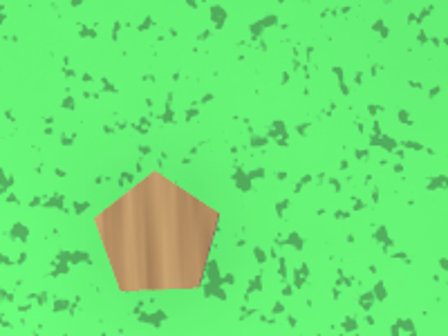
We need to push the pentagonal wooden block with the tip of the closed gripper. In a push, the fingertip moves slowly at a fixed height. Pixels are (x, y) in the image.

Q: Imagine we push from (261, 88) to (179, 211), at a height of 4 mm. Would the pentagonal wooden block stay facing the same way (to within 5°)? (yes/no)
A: yes
